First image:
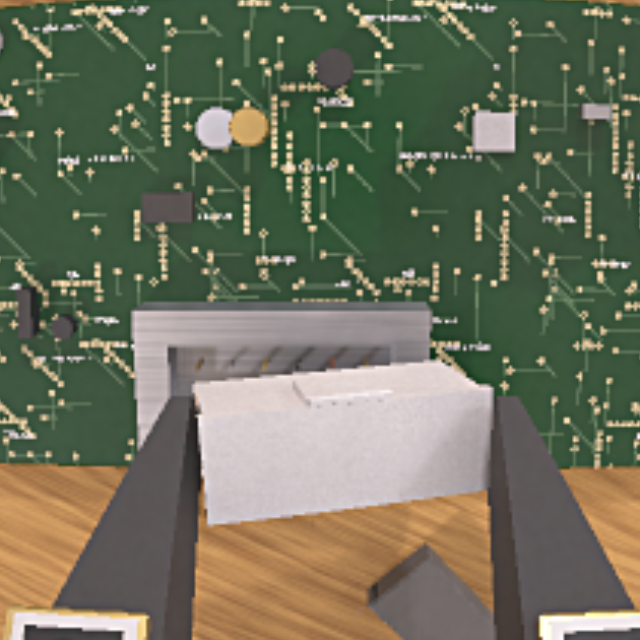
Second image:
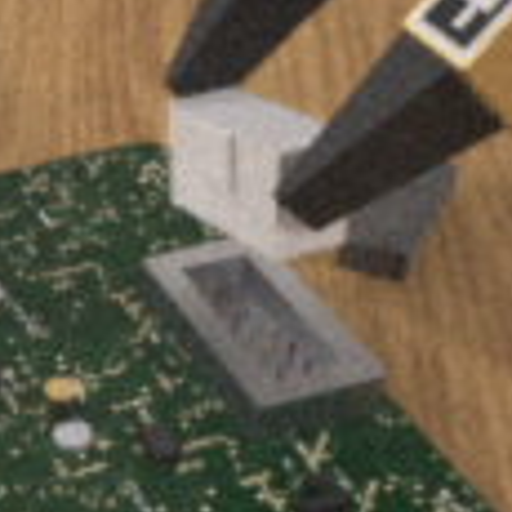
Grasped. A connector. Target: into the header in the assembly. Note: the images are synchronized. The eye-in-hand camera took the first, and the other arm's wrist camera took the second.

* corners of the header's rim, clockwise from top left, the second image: (181, 268), (245, 253), (343, 362), (273, 381)
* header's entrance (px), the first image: (280, 387)
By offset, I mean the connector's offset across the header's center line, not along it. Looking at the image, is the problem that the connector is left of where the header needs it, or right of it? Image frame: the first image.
It's right of it.
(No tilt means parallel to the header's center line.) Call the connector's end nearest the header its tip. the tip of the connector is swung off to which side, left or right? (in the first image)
left
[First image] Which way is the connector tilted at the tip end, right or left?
Left
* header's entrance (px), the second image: (258, 313)
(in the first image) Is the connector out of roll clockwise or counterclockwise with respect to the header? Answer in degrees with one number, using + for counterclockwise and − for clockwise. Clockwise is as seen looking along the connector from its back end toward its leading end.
2
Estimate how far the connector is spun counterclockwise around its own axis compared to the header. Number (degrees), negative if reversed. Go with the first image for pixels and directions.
2
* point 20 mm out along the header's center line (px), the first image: (271, 420)
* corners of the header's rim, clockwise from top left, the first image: (167, 345), (394, 345), (393, 429), (171, 427)
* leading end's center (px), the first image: (321, 416)
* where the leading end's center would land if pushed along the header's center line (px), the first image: (324, 388)
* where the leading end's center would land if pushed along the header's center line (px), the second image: (241, 292)
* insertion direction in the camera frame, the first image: [-0.01, -0.23, 0.97]
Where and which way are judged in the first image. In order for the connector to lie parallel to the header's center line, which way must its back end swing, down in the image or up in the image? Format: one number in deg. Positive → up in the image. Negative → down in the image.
0
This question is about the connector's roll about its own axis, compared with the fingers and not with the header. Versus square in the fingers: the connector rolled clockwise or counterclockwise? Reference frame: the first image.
counterclockwise
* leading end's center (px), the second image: (252, 222)
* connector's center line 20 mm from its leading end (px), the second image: (254, 119)
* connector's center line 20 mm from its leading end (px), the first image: (352, 455)
